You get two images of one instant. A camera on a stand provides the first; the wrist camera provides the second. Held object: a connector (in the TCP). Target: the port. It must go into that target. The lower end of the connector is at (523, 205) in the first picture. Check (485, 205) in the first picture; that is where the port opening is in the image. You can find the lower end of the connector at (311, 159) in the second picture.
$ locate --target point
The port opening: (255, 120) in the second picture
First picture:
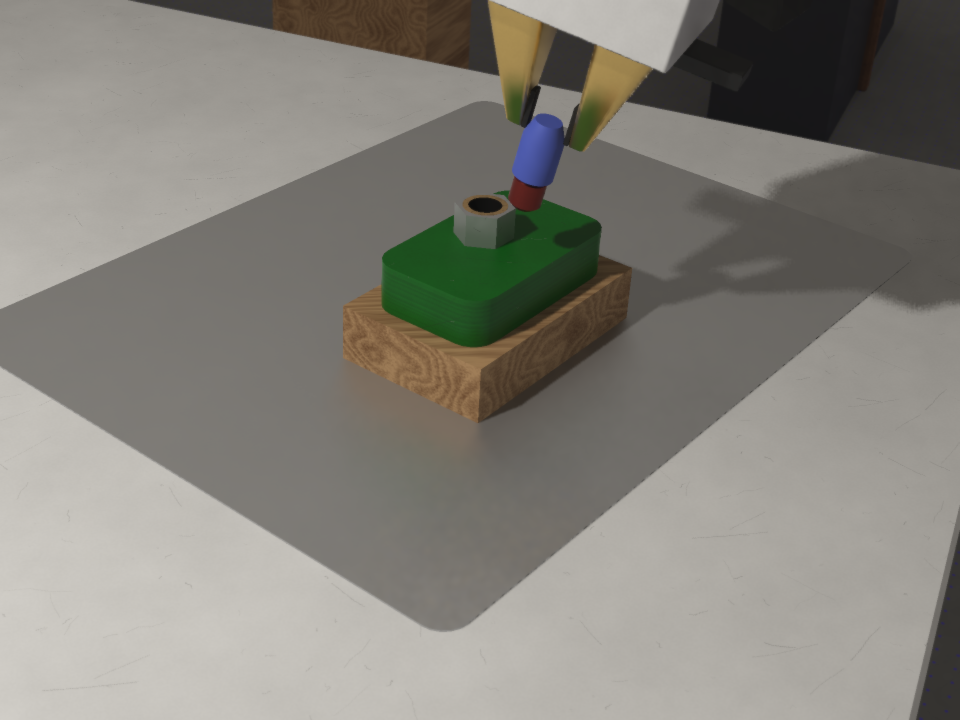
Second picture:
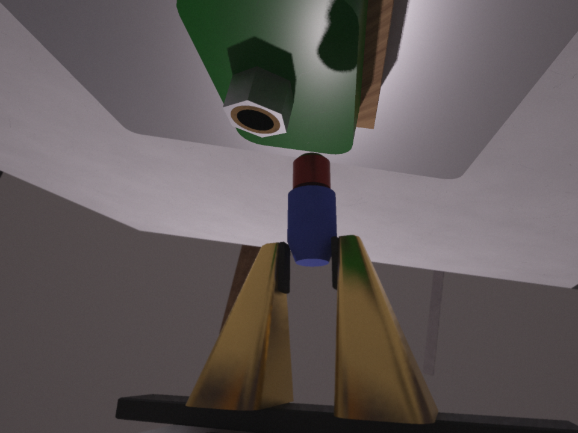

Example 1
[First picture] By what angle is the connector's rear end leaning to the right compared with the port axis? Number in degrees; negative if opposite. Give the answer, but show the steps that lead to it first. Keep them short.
Tip at (523, 205)
30 mm back along its center line: (543, 137)
If it were straight, that would be at (528, 132)
The difference has a component of 15.8 px to the right
At about 2.7 px/mm, that's 15.8 / 2.7 = 5.9 mm
Its rear end leans asin(5.9 / 30) = 11° that way, so its tip points to the left
=> 11

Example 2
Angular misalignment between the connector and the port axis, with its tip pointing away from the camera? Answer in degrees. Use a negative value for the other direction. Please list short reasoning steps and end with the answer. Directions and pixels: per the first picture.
If it were straight, the connector would be seen about 64° from end-on
It's seen about 59° from end-on
Its rear end leans 64 - 59 = 5° nearer to the camera, so its tip points further from the camera
=> 5

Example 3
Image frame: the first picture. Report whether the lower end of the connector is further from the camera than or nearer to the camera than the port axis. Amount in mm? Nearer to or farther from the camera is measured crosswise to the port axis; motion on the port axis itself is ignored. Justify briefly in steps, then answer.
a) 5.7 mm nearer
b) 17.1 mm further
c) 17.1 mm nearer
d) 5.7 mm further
The first picture: tip at (523, 205), port at (485, 205)
The second picture: tip at (311, 159), port at (255, 120)
Let g be the gap along the axis, d the offset away from the first picture's camera, and s the offset to the right in the first picture
s ≈ 14.7 mm
In the first picture it looks 0.7 mm out along the axis: 0.89 g + 0.45 d - 0.01 s = 0.7
In the second picture it looks 22.4 mm across the axis (right is positive): -0.82 d + 0.57 s = 22.4
Solving: g = 9.6 mm, d = -17.1 mm
=> c

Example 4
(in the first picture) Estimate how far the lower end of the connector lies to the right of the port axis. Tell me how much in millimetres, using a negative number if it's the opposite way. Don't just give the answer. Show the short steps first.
Tip at (523, 205), port at (485, 205)
Gap along the axis ≈ 9.4 mm
Pushed straight in, it lands at (521, 227)
Its miss has a component of 37.8 px to the right
Scale that way ≈ 2.56 px/mm
Offset = 37.8 / 2.56 = 14.8 mm
=> 14.8

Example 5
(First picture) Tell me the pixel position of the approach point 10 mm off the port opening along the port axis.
(486, 182)

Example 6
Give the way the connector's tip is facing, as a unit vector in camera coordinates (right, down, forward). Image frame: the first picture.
[-0.24, 0.77, 0.59]

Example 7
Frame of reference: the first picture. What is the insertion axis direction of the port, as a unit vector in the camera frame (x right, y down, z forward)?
[-0.05, 0.84, 0.53]

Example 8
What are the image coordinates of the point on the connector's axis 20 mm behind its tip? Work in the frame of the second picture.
(311, 212)

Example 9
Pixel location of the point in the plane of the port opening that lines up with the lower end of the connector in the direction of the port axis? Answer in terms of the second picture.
(316, 135)
